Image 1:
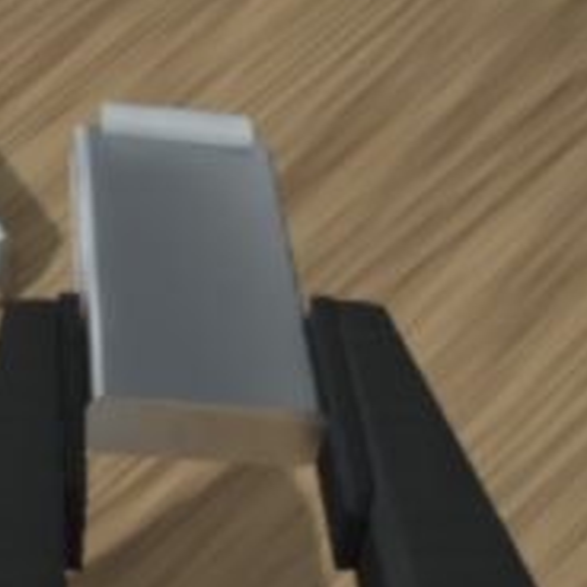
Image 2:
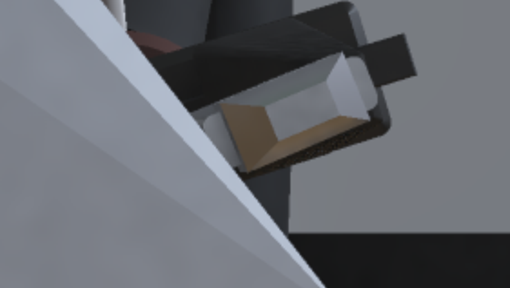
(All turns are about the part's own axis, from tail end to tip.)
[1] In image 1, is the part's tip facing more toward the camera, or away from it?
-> away
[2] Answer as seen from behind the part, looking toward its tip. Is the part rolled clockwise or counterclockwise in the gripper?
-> clockwise
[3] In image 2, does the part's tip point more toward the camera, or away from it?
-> toward
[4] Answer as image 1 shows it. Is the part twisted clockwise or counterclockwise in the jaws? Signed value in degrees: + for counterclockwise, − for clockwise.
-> -5.5
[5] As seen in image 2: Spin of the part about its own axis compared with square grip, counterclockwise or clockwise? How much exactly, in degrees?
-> 5.5° counterclockwise
